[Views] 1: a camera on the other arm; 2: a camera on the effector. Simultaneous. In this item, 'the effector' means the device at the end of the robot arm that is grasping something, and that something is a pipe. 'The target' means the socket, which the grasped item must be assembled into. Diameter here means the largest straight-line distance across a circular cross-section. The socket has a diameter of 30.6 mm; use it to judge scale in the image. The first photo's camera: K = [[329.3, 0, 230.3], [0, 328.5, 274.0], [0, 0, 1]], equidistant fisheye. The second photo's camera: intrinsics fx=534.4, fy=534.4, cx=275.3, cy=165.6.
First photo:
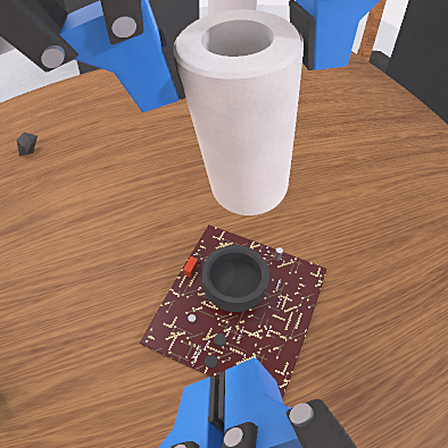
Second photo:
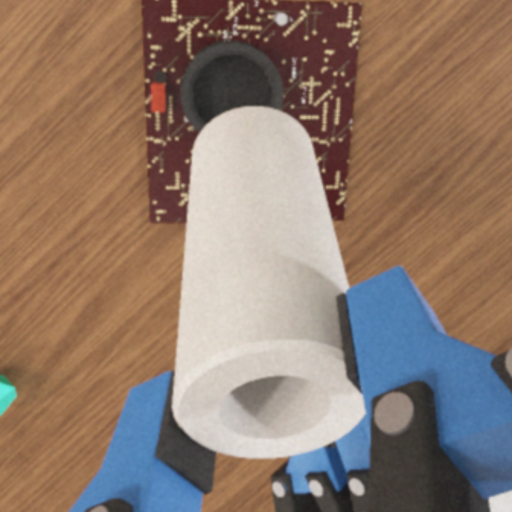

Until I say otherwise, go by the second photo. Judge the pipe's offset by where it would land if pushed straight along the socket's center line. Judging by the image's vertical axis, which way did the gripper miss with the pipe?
Down
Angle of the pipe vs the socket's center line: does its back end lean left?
yes
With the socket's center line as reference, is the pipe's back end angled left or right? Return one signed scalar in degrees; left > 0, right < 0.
1.8
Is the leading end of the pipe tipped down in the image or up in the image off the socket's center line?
up
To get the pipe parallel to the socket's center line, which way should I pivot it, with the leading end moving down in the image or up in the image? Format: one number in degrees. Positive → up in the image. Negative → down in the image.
-16.6
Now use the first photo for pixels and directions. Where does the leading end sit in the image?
[249, 181]
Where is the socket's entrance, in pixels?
[235, 272]
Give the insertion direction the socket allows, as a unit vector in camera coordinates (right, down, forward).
[-0.05, 0.51, 0.86]
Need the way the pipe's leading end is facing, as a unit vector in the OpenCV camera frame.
[0.09, 0.27, 0.96]
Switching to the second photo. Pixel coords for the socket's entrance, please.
[232, 95]
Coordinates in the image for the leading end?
[253, 159]
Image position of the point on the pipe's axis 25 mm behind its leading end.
[258, 225]
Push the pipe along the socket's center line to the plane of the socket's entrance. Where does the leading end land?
[237, 101]
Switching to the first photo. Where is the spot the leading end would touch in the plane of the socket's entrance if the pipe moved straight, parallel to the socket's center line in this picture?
[237, 276]
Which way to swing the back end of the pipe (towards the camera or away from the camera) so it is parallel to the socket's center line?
away
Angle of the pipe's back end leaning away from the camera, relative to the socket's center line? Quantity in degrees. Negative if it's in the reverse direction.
-15.7
